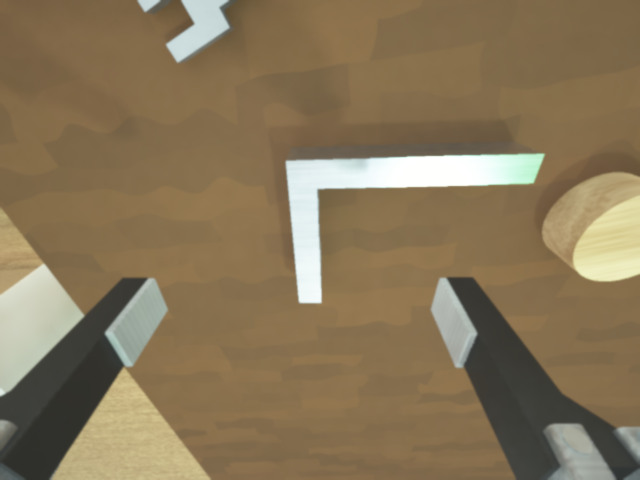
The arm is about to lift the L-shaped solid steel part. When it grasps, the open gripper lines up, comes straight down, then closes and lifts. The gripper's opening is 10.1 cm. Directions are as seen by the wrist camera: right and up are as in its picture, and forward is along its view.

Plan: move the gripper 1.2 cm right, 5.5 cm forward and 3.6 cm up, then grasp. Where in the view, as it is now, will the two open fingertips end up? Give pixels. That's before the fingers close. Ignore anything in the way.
(237, 212) and (416, 211)

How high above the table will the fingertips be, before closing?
3.2 cm

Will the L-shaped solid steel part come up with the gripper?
No.
